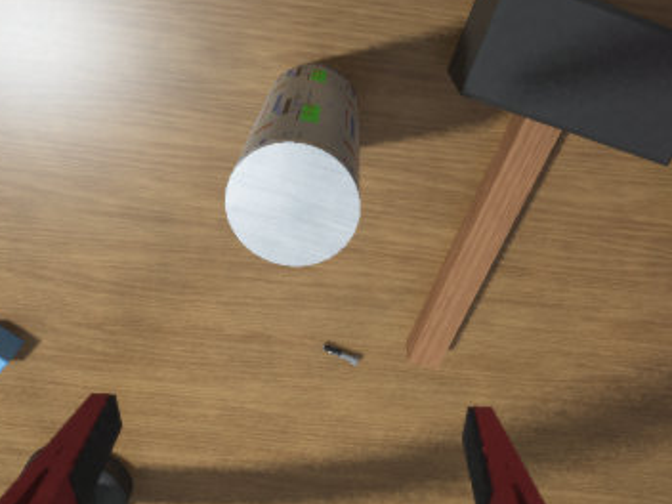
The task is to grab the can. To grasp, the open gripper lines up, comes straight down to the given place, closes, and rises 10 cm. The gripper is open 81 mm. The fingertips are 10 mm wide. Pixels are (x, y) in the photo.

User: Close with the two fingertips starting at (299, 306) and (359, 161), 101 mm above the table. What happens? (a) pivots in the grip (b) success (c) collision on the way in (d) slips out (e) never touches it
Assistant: c
